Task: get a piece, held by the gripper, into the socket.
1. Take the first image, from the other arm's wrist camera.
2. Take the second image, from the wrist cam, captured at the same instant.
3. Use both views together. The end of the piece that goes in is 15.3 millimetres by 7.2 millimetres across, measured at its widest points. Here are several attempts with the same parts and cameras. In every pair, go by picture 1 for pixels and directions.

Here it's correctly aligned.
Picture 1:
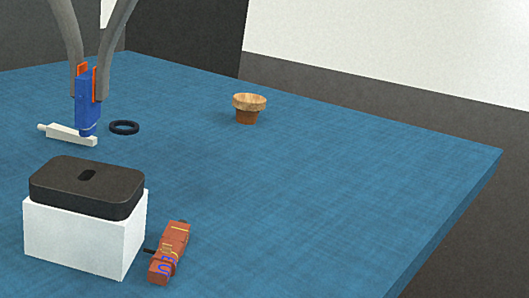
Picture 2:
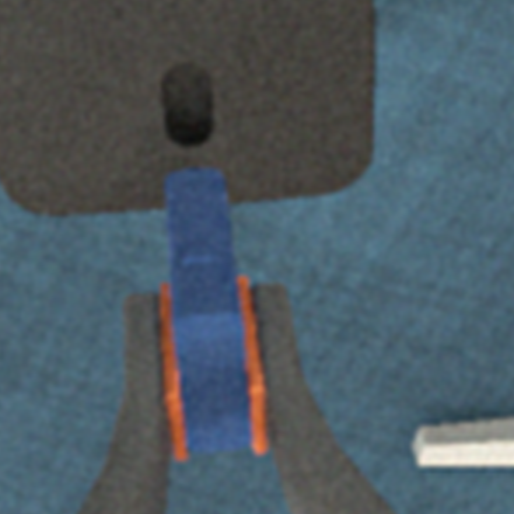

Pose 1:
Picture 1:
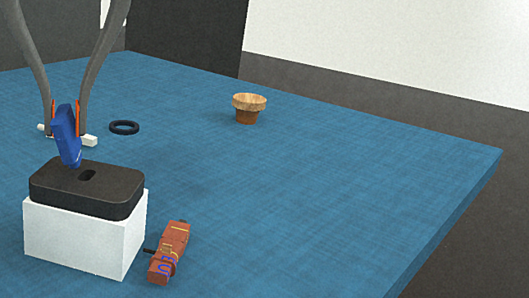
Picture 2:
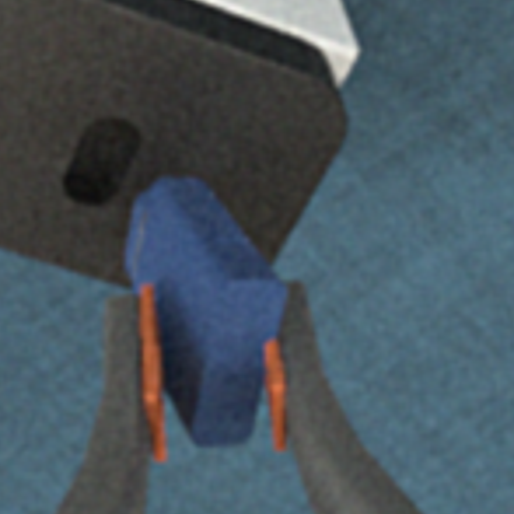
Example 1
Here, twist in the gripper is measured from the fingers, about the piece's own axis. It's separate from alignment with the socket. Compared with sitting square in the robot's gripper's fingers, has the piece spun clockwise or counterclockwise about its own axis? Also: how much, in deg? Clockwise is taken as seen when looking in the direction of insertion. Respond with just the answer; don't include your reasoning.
clockwise, 16°
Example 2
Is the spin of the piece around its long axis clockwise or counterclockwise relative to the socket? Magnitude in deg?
counterclockwise, 10°
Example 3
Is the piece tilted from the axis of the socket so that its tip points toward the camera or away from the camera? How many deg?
away, 10°
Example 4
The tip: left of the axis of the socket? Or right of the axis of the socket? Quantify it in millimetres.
left, 7.0 mm
